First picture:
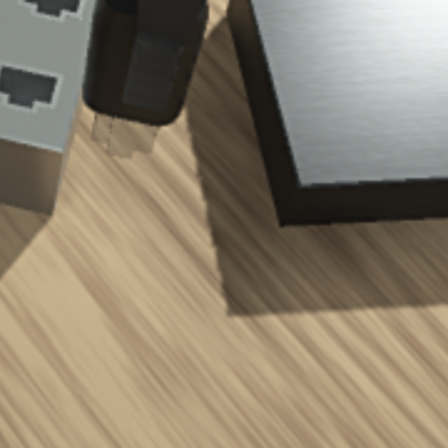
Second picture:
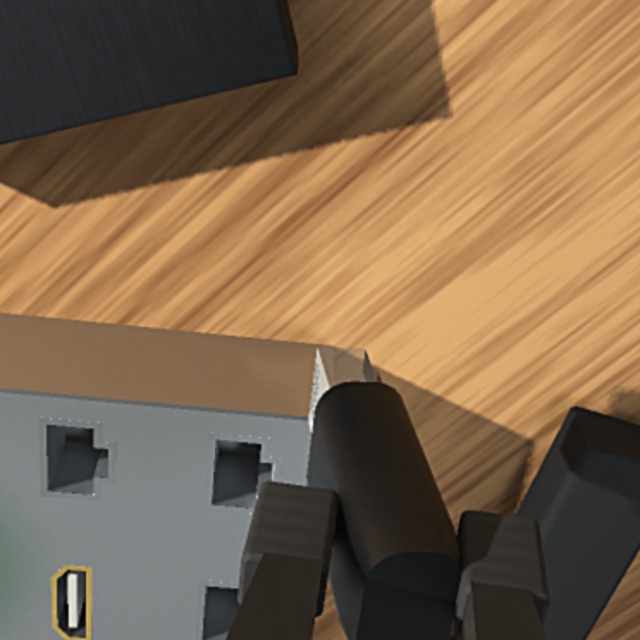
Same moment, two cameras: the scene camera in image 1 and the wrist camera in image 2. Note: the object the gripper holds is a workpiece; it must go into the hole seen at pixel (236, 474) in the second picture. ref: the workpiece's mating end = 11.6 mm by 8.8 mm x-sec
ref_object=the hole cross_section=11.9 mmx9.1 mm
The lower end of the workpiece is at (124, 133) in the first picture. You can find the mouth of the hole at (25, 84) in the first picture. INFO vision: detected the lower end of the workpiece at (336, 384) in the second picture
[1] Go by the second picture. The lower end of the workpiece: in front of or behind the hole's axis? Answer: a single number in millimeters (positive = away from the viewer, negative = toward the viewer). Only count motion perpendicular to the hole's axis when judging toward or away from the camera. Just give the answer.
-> -21

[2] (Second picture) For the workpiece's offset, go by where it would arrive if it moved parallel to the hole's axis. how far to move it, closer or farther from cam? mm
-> farther, 21 mm

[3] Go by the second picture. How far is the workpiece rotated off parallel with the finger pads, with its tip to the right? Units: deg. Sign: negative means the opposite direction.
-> -13.5

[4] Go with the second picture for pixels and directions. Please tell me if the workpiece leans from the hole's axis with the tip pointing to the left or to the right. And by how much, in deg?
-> 7.6 degrees left
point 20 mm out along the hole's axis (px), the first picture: (32, 22)
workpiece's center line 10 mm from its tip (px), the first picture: (129, 108)
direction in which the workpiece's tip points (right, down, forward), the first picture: [0.05, 0.44, 0.90]
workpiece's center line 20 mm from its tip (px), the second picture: (360, 463)
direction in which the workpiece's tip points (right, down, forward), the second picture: [-0.17, -0.55, 0.82]
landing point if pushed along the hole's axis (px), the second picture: (334, 355)
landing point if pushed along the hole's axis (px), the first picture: (118, 158)

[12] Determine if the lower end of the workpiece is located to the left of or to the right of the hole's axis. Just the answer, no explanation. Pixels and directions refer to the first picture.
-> right
